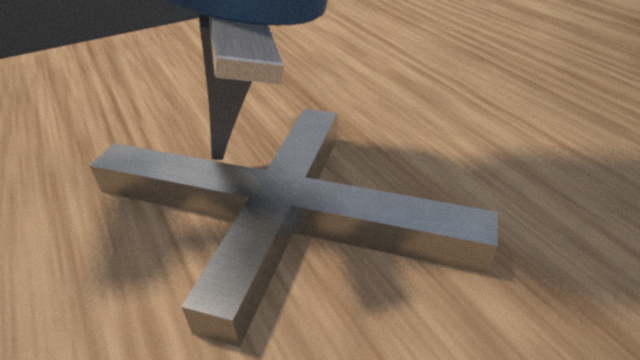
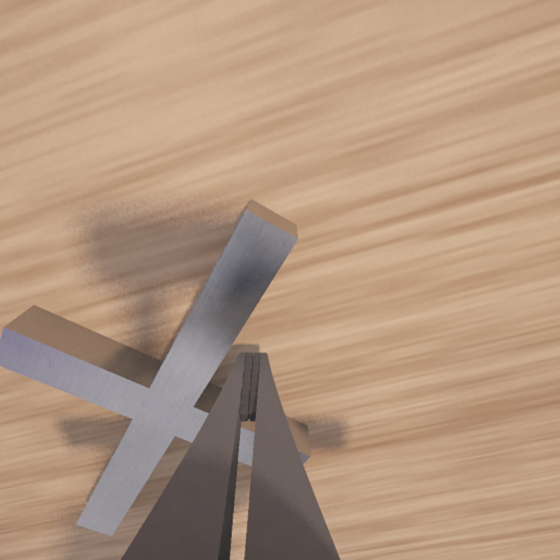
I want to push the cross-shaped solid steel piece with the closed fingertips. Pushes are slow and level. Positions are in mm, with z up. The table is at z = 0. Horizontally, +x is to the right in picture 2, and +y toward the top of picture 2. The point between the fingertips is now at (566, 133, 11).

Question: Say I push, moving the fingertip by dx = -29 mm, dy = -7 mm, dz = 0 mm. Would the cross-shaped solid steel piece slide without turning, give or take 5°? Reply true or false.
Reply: false

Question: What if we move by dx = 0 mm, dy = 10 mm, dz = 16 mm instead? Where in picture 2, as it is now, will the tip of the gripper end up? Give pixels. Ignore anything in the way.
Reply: (248, 361)
